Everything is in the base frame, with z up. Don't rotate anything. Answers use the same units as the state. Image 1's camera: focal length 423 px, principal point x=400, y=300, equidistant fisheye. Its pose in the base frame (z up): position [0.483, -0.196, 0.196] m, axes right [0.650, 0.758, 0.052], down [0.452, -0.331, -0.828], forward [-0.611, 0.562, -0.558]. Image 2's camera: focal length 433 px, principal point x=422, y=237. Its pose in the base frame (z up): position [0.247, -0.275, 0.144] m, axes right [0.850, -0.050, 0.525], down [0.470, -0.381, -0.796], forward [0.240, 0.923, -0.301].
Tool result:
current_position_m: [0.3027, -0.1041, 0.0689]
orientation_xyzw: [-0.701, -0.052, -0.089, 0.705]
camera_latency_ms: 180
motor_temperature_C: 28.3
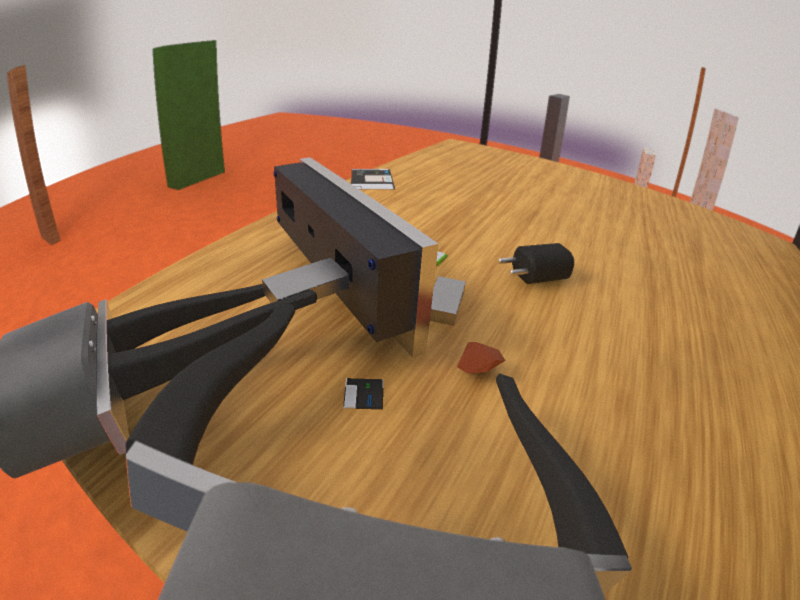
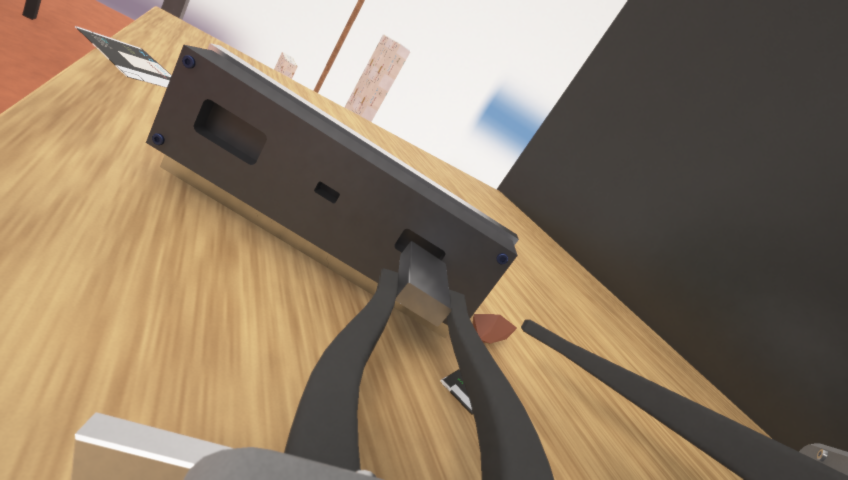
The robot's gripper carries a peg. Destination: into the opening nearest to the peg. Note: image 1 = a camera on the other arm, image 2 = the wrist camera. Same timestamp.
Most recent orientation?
[-0.701, -0.052, -0.089, 0.705]
